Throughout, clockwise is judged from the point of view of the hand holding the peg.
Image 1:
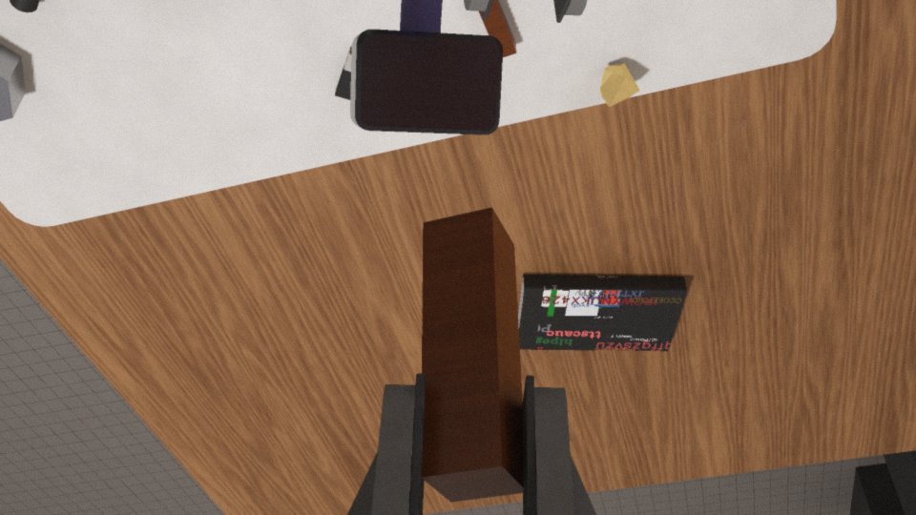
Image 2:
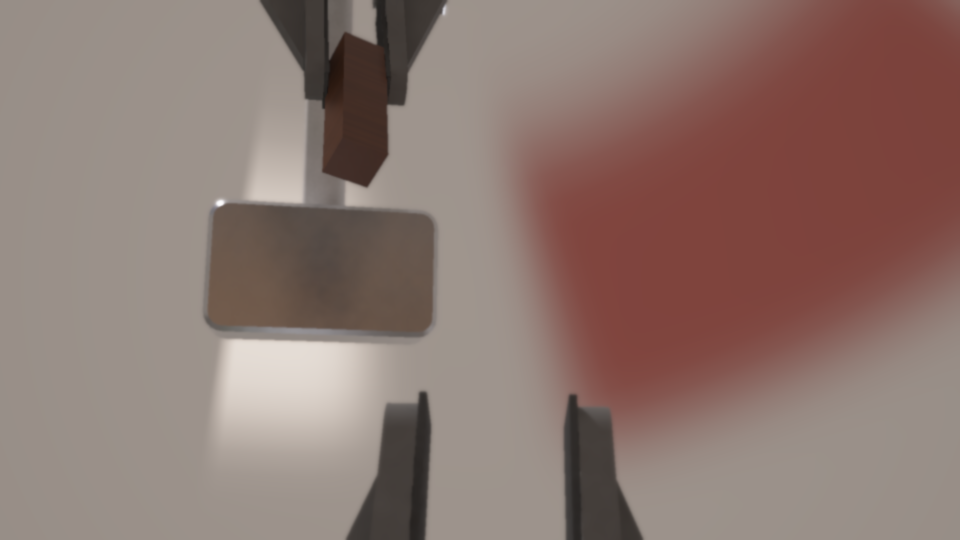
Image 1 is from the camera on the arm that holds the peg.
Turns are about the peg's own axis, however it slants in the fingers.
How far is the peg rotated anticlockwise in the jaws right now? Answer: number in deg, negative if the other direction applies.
20

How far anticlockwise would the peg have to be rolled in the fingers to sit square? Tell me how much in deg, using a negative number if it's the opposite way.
-20
